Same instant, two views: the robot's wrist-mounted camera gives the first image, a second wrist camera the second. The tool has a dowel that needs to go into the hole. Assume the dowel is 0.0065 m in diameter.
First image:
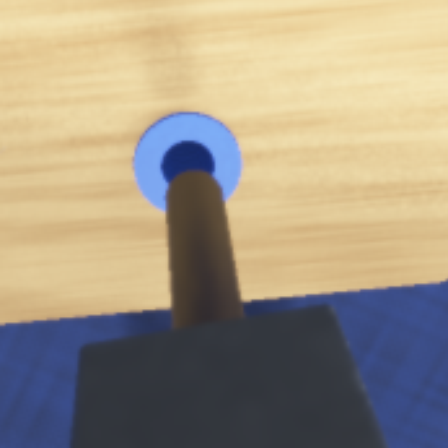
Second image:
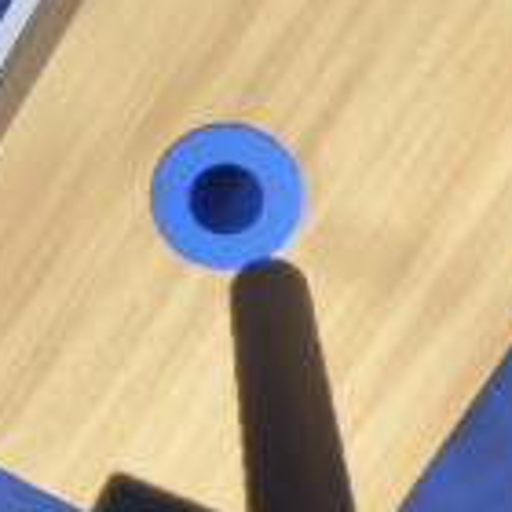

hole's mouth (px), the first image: (187, 166)
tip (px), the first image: (194, 197)
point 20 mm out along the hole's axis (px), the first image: (199, 234)
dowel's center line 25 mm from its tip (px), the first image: (207, 316)
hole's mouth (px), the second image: (225, 199)
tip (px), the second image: (269, 295)
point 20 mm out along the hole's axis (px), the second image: (238, 295)
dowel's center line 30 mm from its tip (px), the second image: (297, 490)
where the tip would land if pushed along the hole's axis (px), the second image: (255, 214)
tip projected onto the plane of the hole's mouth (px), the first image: (185, 143)
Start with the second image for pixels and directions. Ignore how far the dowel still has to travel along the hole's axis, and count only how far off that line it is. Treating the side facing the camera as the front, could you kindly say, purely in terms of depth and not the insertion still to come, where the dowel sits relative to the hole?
Behind it
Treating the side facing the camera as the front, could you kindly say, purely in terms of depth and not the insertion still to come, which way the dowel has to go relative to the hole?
Toward the front
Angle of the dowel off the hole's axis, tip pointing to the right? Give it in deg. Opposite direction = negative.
1
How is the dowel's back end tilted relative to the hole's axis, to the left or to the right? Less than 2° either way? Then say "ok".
ok
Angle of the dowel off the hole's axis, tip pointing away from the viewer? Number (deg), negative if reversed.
2
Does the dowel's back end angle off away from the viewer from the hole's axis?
no
